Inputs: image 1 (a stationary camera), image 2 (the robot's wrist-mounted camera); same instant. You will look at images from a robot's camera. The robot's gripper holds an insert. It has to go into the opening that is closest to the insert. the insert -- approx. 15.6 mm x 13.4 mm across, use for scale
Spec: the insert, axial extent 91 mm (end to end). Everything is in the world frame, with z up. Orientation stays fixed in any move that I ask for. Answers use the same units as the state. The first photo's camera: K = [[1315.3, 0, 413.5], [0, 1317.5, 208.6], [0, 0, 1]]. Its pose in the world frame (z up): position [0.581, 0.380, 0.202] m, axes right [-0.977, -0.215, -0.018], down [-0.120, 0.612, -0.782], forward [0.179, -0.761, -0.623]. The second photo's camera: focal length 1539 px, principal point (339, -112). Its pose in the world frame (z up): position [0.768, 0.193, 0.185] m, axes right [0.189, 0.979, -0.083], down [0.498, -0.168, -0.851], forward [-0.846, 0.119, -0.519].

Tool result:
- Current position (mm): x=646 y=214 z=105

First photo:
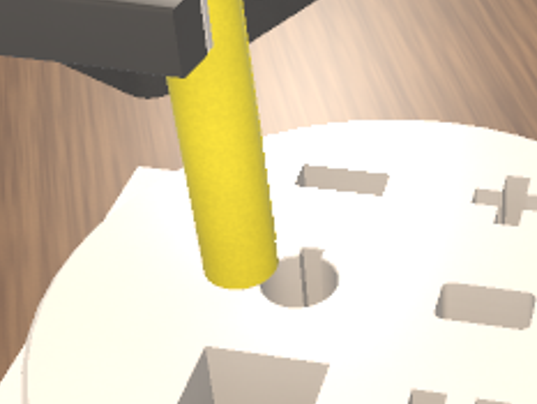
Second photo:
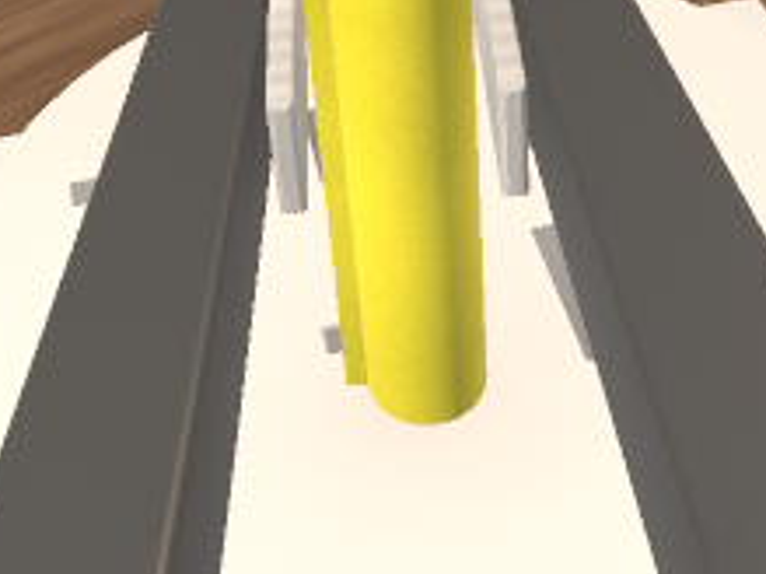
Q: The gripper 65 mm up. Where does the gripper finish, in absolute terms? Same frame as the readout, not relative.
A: x=646 y=214 z=170
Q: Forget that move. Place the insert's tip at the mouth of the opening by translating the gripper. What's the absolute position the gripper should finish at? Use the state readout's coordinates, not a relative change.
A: x=636 y=213 z=103
